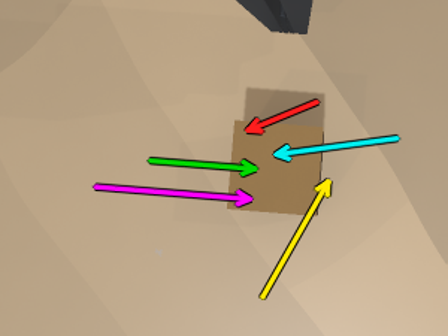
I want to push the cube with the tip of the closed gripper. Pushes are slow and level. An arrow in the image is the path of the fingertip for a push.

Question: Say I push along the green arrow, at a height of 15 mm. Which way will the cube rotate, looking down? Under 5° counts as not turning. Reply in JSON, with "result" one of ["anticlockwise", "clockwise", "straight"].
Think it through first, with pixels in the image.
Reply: The push goes from (150, 160) to (254, 168).
In the image, it goes mostly right.
The center of mass is at (279, 171).
The push's line passes through the center of mass.
Pushing right, through the center of mass, slides it with almost no turn.
Answer: {"result": "straight"}
